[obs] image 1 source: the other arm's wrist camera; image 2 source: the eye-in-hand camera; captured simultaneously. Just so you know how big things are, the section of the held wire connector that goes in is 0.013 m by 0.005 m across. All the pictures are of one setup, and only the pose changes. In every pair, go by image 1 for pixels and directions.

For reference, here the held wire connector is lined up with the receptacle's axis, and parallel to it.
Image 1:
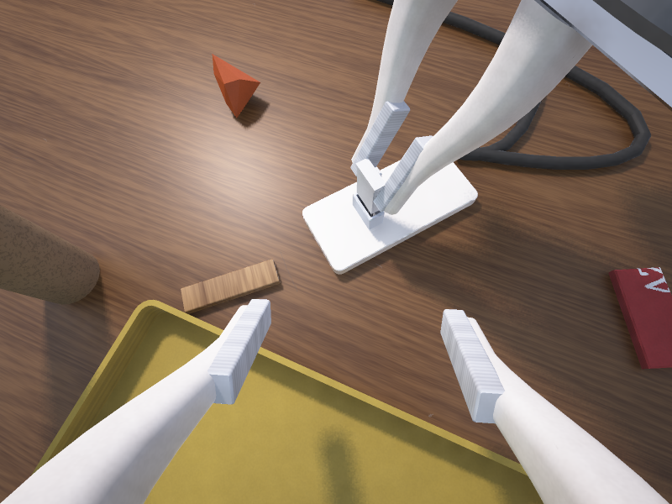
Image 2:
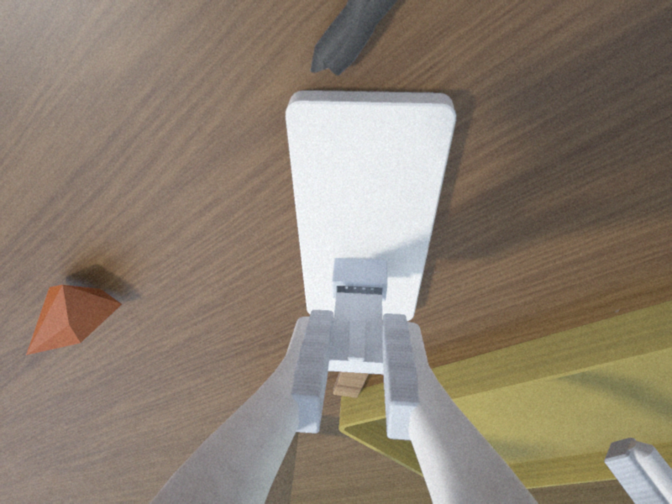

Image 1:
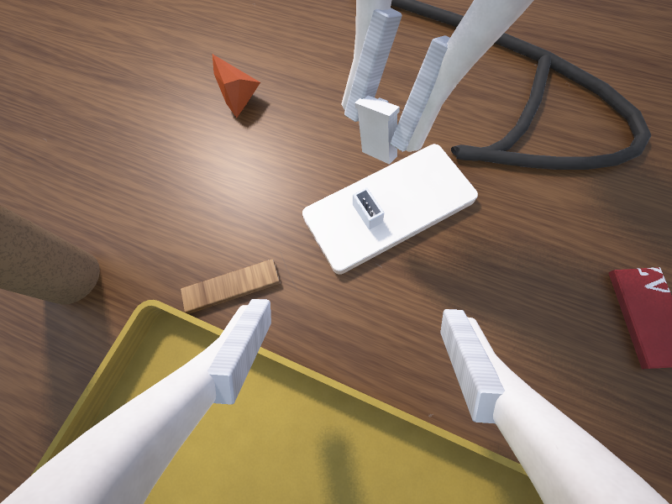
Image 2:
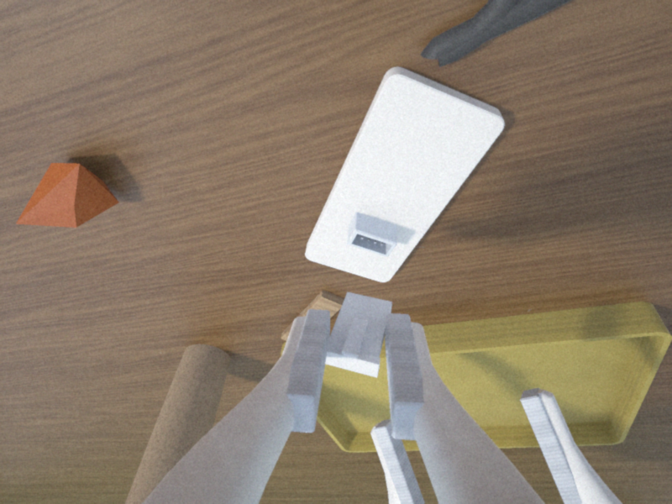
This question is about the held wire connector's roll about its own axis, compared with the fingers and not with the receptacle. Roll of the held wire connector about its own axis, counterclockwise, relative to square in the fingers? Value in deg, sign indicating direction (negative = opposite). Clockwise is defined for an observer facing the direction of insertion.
-1

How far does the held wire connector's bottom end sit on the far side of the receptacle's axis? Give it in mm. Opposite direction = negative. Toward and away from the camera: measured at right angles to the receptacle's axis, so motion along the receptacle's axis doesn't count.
5.1
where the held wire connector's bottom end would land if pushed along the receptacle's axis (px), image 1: (374, 194)

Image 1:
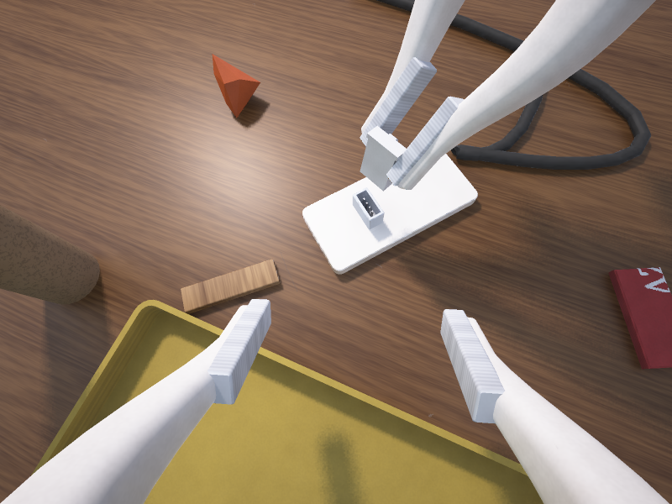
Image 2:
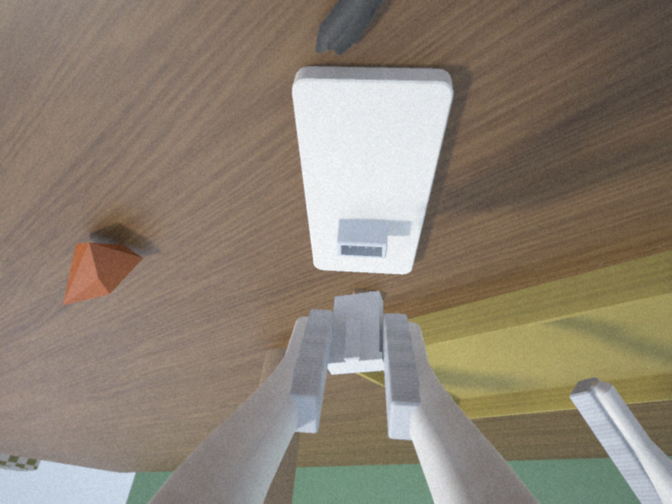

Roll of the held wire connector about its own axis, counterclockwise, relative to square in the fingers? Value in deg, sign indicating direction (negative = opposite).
16

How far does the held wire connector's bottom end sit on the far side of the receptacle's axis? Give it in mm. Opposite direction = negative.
1.5
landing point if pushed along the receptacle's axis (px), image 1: (372, 200)
